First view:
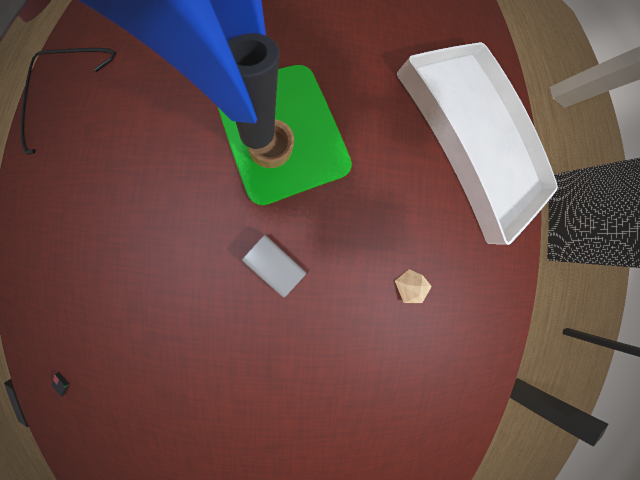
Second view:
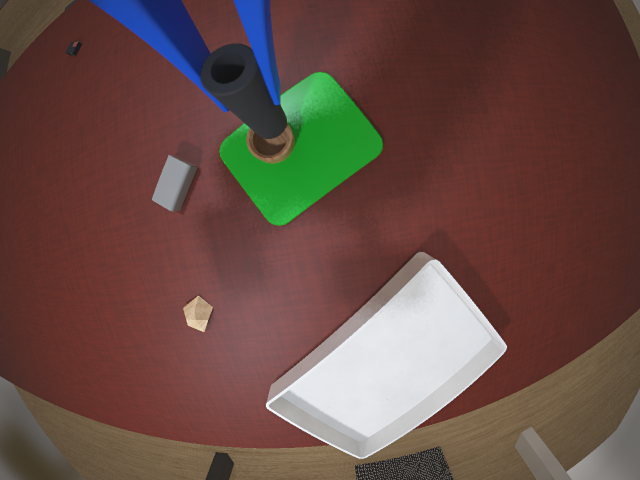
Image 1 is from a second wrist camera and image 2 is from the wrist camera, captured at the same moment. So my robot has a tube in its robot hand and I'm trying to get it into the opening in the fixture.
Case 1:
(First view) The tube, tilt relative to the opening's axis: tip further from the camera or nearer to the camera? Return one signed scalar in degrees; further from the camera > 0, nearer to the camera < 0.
0
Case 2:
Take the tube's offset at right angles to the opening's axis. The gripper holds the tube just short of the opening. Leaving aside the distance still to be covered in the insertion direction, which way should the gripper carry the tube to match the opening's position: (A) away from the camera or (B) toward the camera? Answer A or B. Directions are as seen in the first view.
B
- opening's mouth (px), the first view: x=270, y=139
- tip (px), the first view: x=256, y=132
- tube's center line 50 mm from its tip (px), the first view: x=252, y=95
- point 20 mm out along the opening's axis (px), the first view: x=270, y=128
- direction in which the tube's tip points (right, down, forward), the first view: [-0.18, -0.01, 0.98]
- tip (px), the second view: x=269, y=122
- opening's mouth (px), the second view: x=269, y=137
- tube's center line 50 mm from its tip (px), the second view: x=250, y=96
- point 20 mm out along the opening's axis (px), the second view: x=262, y=131
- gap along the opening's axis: 3.4 mm
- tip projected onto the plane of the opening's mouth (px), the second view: x=270, y=123
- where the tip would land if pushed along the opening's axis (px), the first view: x=257, y=134
